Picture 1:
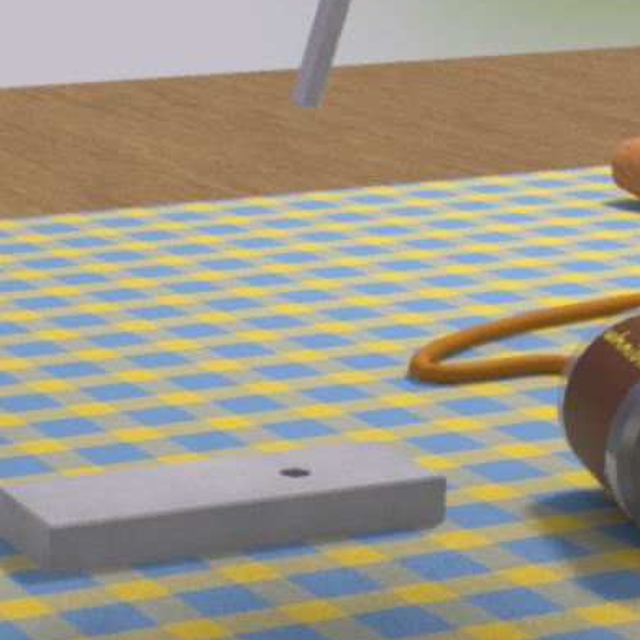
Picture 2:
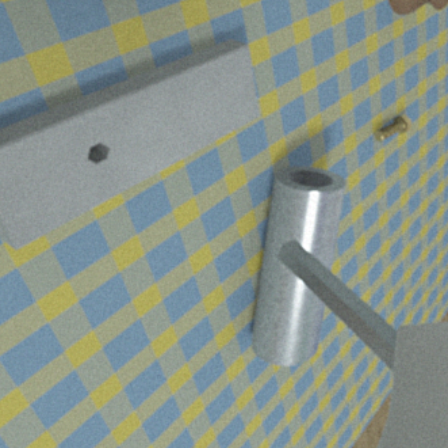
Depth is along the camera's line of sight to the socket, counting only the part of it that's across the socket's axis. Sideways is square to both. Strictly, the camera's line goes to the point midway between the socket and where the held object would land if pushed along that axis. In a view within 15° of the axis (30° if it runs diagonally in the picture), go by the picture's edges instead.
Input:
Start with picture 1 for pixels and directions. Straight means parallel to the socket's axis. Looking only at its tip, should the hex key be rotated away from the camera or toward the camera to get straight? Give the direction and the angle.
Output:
Away from the camera, 4.8°
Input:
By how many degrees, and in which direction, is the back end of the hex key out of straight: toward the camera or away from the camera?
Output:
4.8°, away from the camera
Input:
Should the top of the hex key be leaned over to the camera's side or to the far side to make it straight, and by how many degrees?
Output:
To the camera's side, 4.8 degrees.
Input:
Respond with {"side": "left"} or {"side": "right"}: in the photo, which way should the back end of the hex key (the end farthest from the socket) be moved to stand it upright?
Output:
{"side": "left"}
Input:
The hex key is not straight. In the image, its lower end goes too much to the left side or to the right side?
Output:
left
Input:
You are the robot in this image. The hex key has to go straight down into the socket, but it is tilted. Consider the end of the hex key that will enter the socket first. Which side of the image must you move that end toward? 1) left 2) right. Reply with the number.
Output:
2
